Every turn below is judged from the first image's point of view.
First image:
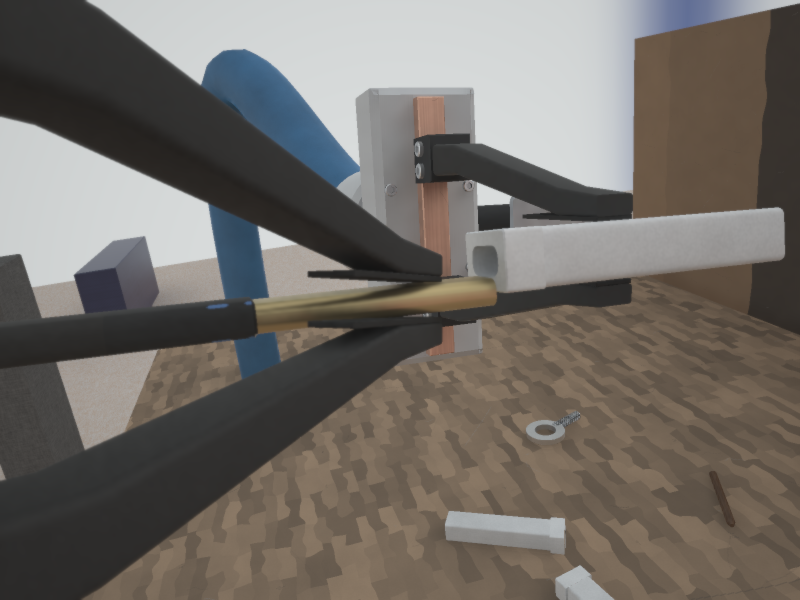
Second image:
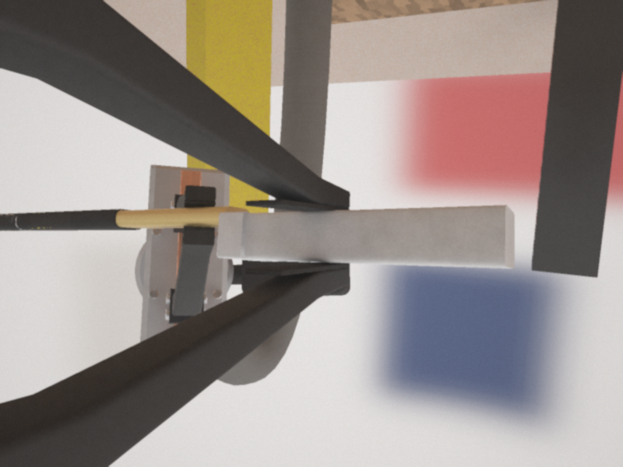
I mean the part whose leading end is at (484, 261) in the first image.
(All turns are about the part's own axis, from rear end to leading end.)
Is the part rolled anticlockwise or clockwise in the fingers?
anticlockwise
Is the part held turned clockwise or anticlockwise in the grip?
anticlockwise
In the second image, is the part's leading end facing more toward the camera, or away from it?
away
